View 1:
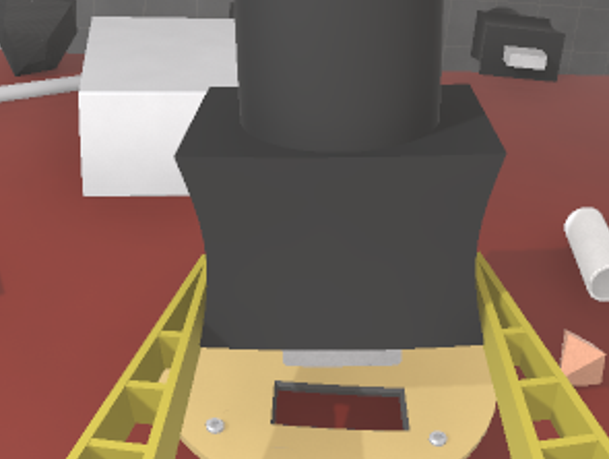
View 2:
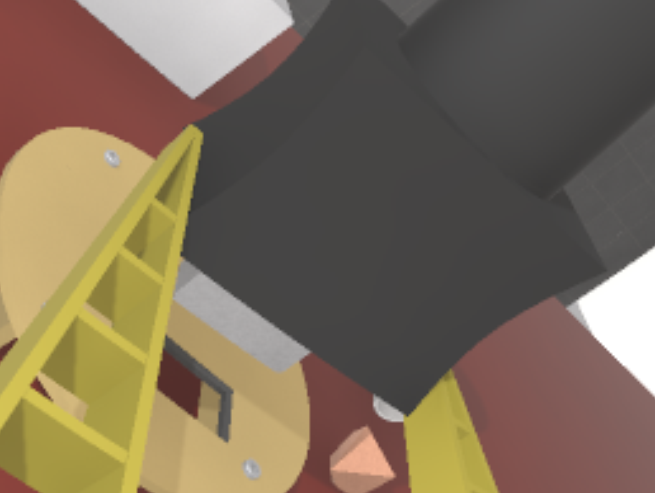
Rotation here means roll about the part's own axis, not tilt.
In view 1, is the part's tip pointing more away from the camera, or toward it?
away
